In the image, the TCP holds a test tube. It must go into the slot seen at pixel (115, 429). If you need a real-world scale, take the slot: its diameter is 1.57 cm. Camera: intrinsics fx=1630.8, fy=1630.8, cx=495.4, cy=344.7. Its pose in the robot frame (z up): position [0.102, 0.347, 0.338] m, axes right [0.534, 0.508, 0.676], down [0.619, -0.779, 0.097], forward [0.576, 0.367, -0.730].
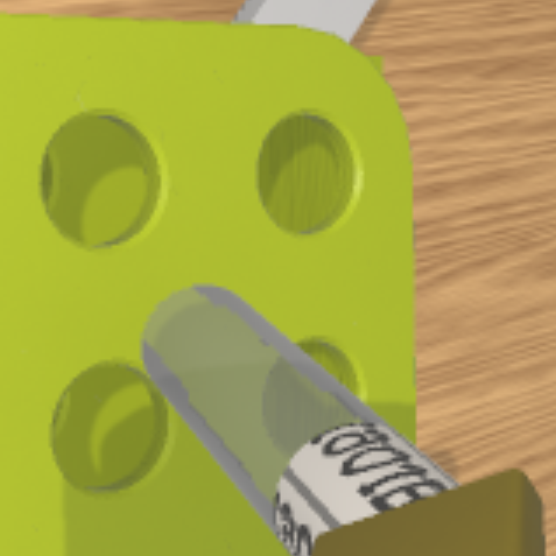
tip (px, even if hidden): (199, 341)
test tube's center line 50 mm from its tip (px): (331, 478)
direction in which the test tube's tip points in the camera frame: [-0.40, -0.25, 0.88]
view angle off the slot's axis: 31°
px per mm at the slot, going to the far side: 7.2
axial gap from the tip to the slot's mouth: 11 mm
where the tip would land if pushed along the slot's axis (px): (149, 332)
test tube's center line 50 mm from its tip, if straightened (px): (484, 391)
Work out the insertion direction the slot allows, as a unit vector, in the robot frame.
[0.00, 0.00, -1.00]
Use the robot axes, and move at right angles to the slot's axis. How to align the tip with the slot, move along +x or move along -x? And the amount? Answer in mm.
+x, 4 mm
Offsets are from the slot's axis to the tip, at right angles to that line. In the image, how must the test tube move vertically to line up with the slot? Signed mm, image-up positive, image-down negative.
-12 mm
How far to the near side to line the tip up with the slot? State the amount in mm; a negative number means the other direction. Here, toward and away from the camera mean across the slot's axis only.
1
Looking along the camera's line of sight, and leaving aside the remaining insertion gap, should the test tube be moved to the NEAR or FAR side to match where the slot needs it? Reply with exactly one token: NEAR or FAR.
NEAR
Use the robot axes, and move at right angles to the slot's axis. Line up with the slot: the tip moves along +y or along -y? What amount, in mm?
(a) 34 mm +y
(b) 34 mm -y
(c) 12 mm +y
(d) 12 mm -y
d
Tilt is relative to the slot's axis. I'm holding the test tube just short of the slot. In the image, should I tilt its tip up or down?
Down
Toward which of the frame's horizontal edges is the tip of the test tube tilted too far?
Toward the top edge
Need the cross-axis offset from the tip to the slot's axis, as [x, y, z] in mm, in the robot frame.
[4.2, -11.7, 0.0]
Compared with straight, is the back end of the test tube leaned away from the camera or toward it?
Toward the camera
